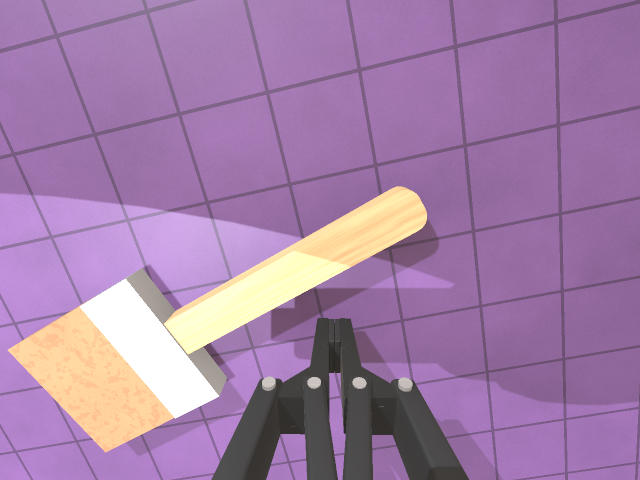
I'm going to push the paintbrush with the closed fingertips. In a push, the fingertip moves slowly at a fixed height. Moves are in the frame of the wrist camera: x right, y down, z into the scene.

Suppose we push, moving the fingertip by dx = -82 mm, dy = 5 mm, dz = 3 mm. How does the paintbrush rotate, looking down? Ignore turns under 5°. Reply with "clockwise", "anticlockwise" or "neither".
neither
